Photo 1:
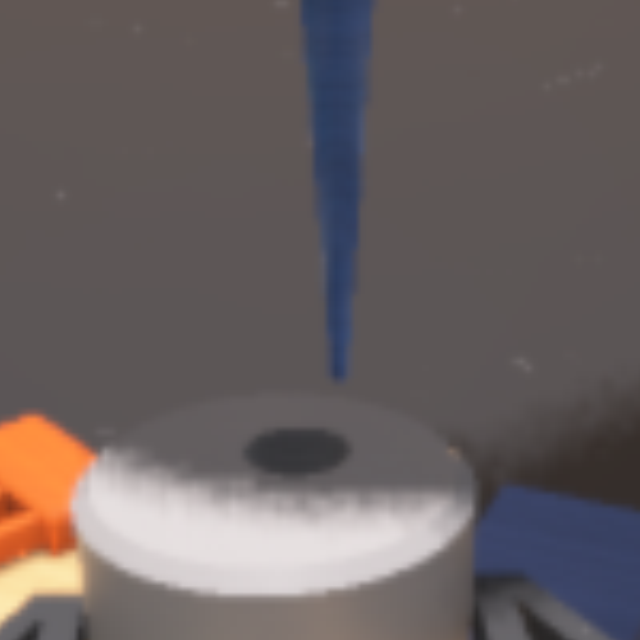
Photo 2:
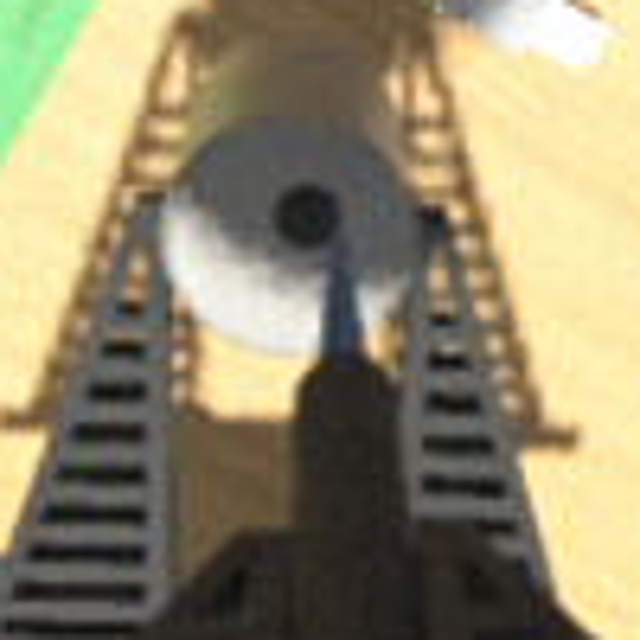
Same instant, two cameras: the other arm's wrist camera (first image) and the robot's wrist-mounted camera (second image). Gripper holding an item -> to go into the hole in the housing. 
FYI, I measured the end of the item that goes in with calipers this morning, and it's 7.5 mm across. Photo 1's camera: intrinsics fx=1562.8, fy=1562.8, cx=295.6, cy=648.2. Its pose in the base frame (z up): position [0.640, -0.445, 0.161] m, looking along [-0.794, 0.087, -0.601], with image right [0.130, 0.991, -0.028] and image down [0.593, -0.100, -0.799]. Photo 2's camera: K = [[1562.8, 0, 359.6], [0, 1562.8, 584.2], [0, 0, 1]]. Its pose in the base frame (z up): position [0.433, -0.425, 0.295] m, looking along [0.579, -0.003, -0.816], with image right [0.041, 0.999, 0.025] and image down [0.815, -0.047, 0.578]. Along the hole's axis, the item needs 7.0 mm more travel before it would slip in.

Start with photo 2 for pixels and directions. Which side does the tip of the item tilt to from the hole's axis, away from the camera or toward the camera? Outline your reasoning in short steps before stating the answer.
Tip at [337, 233]
50 mm back along its center line: [345, 409]
If it were straight, that would be at [343, 394]
The difference has a component of 15.6 px away from the camera
At about 8.43 px/mm, that's 15.6 / 8.43 = 1.9 mm
Its back end leans asin(1.9 / 50) = 2° that way, so its tip points toward the camera
Final answer: toward
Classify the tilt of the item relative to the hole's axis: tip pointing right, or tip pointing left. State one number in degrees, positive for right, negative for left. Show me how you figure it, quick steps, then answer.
Tip at [337, 233]
50 mm back along its center line: [345, 409]
If it were straight, that would be at [343, 394]
The difference has a component of 1.9 px right
At about 9.29 px/mm, that's 1.9 / 9.29 = 0.2 mm
Its back end leans asin(0.2 / 50) = 0° that way
Final answer: 0
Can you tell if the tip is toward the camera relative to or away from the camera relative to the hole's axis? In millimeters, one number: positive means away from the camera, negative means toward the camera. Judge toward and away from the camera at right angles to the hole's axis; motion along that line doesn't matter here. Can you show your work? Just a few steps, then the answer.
Photo 2: tip at [337, 233], hole at [307, 217]
Photo 1: tip at [339, 376], hole at [297, 450]
Let g be the gap along the axis, d the offset away from photo 2's camera, and s the offset to the right in photo 2
s ≈ 4.0 mm
In photo 2 it looks 2.1 mm out along the axis: 0.33 g + 0.94 d - 0.03 s = 2.1
In photo 1 it looks 6.4 mm out along the axis: 0.89 g - 0.45 d + 0.03 s = 6.4
Solving: g = 7.0 mm, d = -0.1 mm
Final answer: -0.1
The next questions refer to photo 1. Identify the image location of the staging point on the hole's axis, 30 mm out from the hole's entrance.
[285, 113]
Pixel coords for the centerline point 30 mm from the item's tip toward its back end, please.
[337, 22]
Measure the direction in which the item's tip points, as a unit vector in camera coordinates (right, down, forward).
[0.02, 0.81, 0.59]
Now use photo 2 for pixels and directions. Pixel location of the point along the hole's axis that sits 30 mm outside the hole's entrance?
[307, 300]
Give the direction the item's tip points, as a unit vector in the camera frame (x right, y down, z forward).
[-0.03, -0.57, 0.82]
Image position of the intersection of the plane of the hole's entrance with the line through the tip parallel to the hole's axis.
[336, 216]
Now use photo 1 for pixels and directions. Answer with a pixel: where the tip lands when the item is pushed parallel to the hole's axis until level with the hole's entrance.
[340, 447]
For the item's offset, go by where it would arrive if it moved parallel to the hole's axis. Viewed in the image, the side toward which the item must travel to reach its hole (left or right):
Left
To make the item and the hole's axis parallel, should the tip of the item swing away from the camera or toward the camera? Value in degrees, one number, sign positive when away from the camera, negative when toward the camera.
-2
